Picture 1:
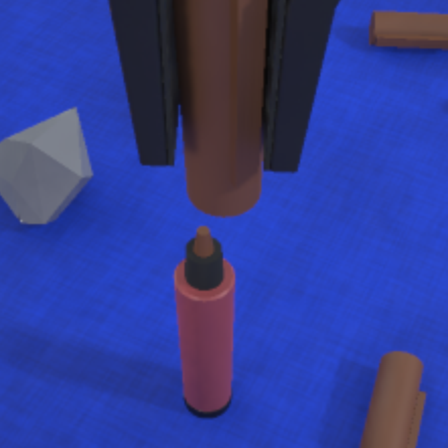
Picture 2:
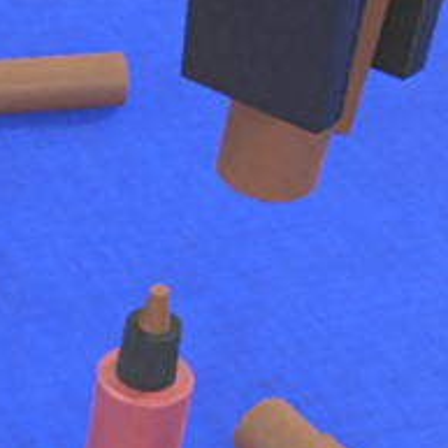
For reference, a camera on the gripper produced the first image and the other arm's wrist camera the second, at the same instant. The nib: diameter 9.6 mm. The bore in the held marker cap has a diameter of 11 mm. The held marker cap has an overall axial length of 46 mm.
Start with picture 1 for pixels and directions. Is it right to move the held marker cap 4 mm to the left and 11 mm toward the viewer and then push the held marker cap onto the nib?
No. That move goes the wrong way. Tilt the held marker cap's rear end 2° away from the viewer, pivoting on its lower end. Shift the held marker cap 4 mm to the left and 11 mm away from the viewer. Then guide it straight on.
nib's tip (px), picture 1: (203, 230)
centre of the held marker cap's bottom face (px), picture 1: (224, 189)
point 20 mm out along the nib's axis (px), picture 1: (201, 161)
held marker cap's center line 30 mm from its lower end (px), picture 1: (222, 47)
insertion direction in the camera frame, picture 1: [-0.05, 0.49, 0.87]
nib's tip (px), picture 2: (159, 290)
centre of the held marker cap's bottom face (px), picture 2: (265, 173)
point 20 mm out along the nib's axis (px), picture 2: (179, 174)
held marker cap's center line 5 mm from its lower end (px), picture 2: (273, 142)
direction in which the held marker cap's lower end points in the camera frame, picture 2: [-0.05, 0.70, 0.72]
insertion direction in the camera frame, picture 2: [-0.03, 0.72, 0.69]
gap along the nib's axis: 23 mm
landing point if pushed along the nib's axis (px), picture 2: (236, 308)
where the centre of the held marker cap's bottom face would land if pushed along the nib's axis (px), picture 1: (223, 268)
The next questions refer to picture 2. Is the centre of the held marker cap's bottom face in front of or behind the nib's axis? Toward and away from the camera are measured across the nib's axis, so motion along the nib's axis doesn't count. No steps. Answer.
in front
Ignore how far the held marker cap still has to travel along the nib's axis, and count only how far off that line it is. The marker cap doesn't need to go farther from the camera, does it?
Yes, it does.
